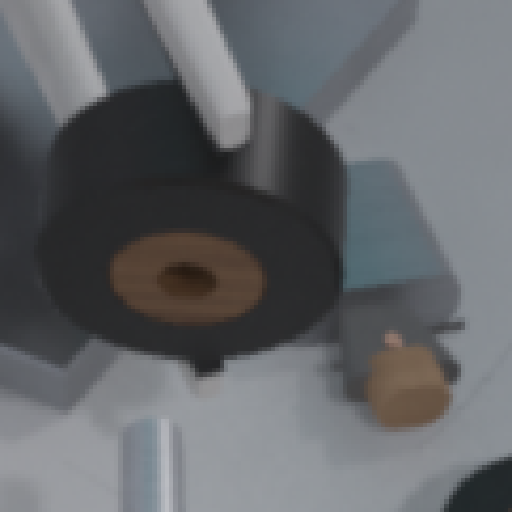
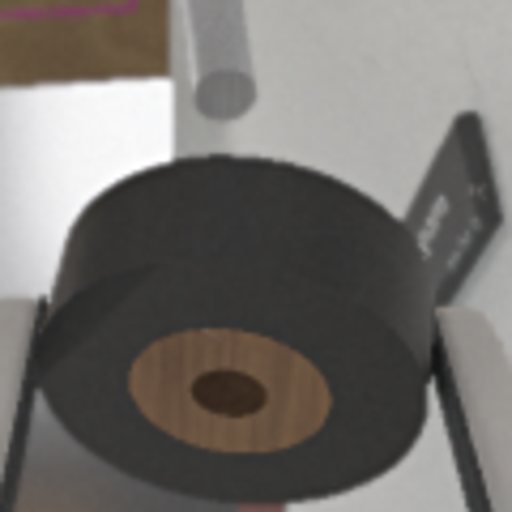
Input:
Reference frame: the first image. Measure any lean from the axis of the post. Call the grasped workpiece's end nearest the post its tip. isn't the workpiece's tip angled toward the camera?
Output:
no
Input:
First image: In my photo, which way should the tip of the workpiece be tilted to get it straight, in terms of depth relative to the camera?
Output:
Toward the camera
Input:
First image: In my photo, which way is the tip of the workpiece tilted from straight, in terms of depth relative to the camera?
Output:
Away from the camera
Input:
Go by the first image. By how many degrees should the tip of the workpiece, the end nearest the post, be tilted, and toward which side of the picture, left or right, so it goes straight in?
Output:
6° to the right
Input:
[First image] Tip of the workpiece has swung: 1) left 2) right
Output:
1
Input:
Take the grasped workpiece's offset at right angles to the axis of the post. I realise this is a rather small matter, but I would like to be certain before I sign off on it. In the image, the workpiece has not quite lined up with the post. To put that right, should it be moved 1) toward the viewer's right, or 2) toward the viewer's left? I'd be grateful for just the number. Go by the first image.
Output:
2
